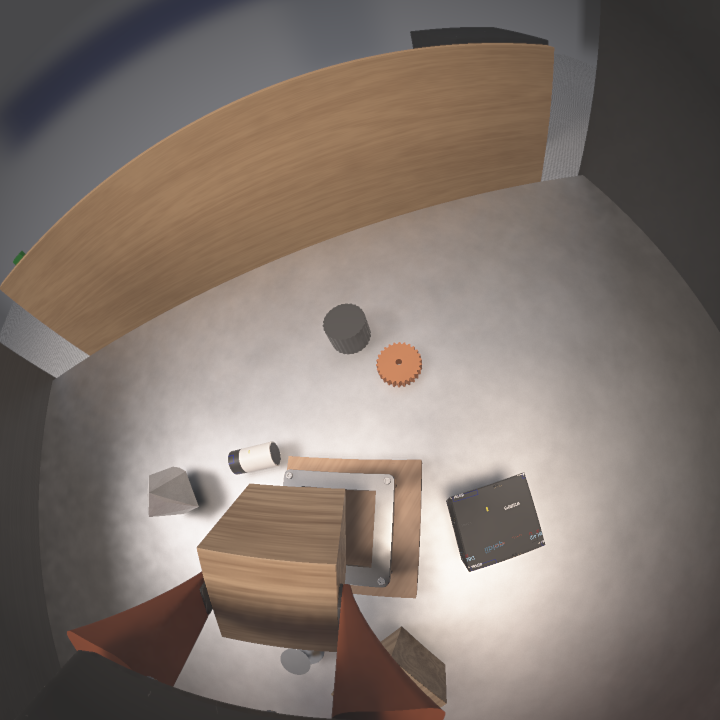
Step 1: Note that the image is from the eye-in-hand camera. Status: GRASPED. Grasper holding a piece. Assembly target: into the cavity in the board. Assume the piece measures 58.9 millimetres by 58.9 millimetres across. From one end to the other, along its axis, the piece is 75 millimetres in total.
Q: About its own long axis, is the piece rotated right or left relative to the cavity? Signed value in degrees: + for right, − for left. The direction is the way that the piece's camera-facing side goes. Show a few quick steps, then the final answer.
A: Across its leading end, its midline runs from [254, 523] to [345, 529]
Matched to the cavity, that would run from [254, 523] to [345, 529]
So it's rolled about 0°
=> 0
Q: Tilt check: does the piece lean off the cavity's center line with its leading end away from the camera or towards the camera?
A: away
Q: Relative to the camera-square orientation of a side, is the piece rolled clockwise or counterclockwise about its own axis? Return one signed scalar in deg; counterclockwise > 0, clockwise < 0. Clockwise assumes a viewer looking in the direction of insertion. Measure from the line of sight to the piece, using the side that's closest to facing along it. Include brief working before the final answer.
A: Across its leading end, its midline runs from [254, 523] to [345, 529]
Square to the camera, that would run from [255, 511] to [343, 542]
So it's rolled about 19° counterclockwise
=> 19
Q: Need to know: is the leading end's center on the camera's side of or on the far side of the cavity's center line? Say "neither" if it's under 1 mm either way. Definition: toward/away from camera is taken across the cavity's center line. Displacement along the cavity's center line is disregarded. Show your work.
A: Leading end at [298, 527], cavity at [334, 526]
Gap along the axis ≈ 47.6 mm
Pushed straight in, it lands at [323, 526]
Its miss has a component of 11.7 px away from the camera
Scale that way ≈ 1.26 px/mm
Offset = 11.7 / 1.26 = 9.3 mm
=> far side
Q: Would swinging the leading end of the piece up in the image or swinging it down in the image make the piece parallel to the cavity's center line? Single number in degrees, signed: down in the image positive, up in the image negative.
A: 30
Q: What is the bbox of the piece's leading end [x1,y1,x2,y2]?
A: [249, 483, 346, 565]
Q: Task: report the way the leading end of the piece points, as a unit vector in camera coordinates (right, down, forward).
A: [0.00, -0.03, 1.00]
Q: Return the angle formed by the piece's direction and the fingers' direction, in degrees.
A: 0 degrees
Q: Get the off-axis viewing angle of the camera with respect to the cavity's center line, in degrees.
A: 17 degrees
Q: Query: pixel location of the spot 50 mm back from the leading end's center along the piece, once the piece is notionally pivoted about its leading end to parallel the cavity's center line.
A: [259, 528]
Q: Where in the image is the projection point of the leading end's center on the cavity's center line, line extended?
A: [312, 527]
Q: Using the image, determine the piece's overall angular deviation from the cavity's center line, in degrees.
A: 31 degrees
